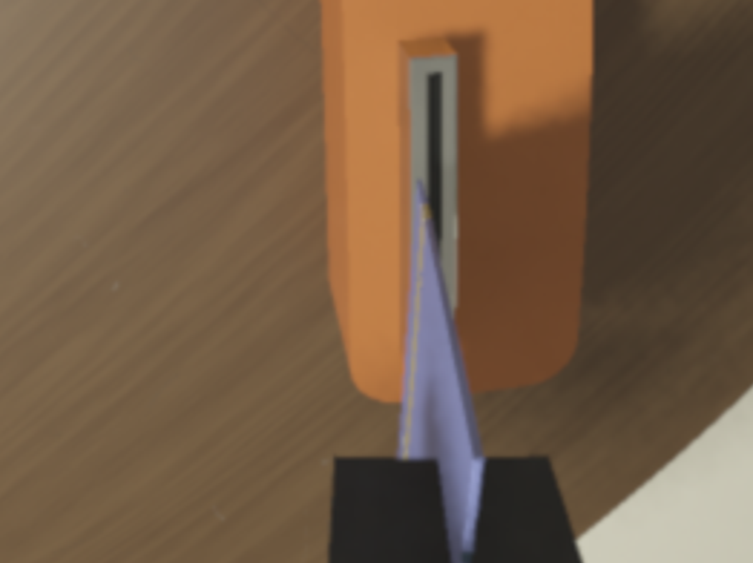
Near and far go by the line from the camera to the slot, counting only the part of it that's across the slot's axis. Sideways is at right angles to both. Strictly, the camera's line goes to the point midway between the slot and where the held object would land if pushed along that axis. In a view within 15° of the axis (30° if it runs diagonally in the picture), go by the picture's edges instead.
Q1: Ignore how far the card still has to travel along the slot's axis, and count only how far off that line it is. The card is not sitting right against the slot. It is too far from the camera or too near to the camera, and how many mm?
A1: Too far from the camera, by 13.4 mm.
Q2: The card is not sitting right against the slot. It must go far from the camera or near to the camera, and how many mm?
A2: Near to the camera, by 13.4 mm.
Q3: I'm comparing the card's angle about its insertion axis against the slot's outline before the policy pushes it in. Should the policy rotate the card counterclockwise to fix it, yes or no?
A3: Yes.
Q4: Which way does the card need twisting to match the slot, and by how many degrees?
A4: Counterclockwise, 3.7°
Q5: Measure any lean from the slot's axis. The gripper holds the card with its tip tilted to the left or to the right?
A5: The tip is tilted to the right.
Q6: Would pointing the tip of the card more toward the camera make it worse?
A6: No
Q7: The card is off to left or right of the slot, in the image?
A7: Left
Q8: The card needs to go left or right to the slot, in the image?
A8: Right
